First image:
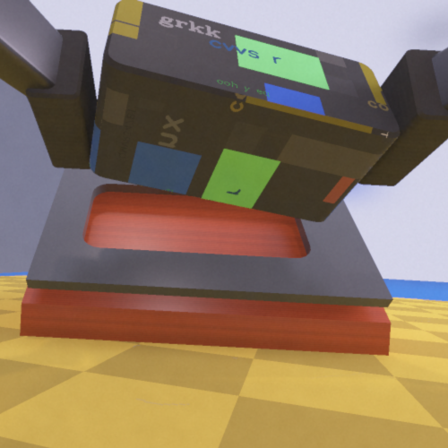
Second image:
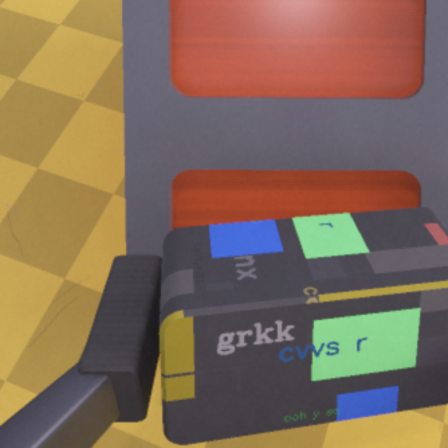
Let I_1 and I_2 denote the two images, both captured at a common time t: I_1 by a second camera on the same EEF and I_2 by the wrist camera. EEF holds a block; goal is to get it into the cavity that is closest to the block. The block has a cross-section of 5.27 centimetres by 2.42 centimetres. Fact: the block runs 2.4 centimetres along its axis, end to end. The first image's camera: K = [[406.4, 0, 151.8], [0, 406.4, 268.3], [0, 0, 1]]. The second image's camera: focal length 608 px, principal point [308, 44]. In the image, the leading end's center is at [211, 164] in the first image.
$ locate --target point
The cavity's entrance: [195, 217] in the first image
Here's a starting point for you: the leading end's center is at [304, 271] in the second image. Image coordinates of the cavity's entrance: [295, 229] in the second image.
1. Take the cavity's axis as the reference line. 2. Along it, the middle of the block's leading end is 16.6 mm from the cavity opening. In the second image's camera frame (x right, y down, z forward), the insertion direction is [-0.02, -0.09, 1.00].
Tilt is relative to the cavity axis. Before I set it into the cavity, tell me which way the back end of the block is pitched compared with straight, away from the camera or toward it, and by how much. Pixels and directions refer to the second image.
Away from the camera by 10°
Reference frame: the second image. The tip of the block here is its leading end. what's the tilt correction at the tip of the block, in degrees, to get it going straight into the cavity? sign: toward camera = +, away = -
-10°
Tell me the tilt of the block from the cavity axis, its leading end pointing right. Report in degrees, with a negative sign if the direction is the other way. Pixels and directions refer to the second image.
-11
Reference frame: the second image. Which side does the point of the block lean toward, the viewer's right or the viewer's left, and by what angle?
The viewer's left, 11°
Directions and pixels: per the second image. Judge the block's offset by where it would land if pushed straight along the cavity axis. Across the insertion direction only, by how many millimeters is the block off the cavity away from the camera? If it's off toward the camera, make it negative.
+1.7 mm
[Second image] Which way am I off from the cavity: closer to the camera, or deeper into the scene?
Deeper into the scene.
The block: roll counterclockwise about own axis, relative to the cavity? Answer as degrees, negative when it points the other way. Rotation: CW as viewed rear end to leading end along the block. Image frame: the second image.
0
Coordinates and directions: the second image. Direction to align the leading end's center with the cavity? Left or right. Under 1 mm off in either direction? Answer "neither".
left
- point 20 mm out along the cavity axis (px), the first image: [205, 146]
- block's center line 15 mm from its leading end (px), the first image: [237, 105]
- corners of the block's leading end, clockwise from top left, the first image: [104, 107], [307, 155], [324, 224], [90, 175]
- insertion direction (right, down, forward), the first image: [-0.04, 0.70, 0.71]
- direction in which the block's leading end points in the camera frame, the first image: [-0.22, 0.55, 0.80]
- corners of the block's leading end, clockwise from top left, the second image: [166, 229], [433, 207], [424, 306], [169, 337]
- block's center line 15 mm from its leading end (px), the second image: [321, 324]
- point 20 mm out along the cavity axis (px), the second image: [295, 270]
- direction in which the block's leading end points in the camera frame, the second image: [-0.20, -0.25, 0.95]
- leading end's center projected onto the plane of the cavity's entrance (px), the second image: [303, 236]
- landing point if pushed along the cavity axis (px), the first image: [202, 222]
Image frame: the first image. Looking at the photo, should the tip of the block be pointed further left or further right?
It should be pointed further right.
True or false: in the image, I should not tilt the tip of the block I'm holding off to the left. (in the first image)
True
